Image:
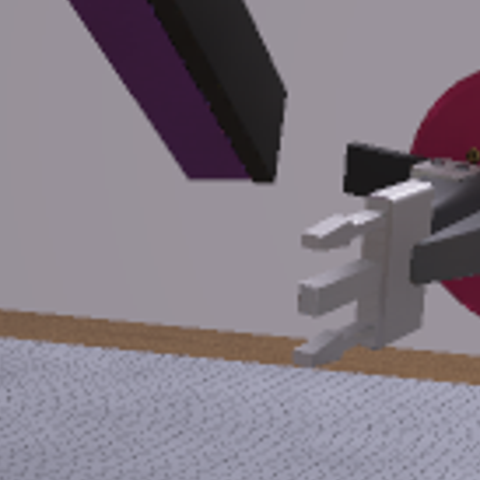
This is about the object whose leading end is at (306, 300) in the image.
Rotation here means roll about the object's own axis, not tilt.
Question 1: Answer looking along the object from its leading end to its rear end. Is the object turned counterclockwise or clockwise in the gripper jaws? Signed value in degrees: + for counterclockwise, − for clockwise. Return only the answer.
0
